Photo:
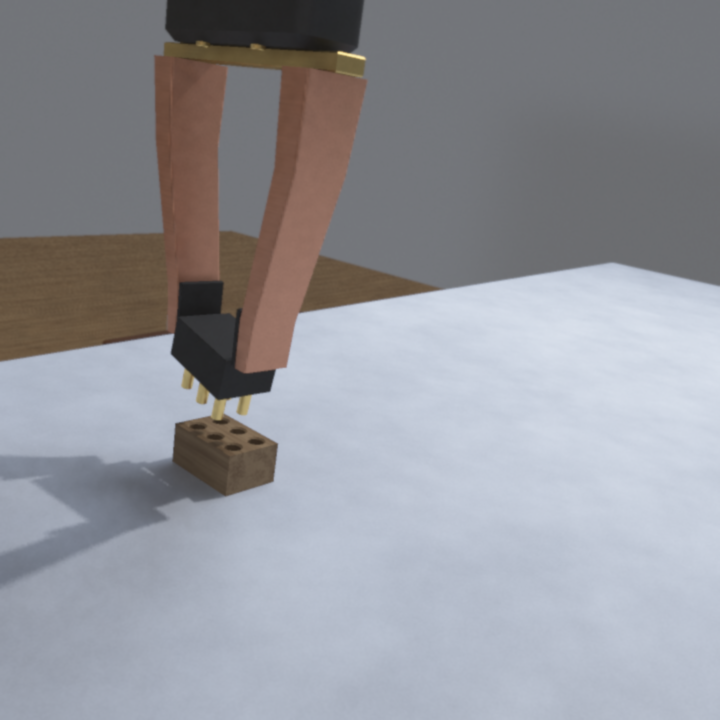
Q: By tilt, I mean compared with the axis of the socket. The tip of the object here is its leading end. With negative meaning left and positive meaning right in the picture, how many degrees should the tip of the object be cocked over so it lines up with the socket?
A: 6°
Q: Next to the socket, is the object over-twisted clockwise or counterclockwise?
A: clockwise
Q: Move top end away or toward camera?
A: away
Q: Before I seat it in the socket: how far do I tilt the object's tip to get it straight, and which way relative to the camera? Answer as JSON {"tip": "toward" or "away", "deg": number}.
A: {"tip": "toward", "deg": 9}
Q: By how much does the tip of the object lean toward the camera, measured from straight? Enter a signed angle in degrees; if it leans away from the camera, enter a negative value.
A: -9°
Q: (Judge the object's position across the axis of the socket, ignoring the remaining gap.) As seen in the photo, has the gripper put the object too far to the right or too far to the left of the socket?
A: It has put it too far to the left.
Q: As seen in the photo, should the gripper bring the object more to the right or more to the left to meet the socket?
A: It should bring it more to the right.
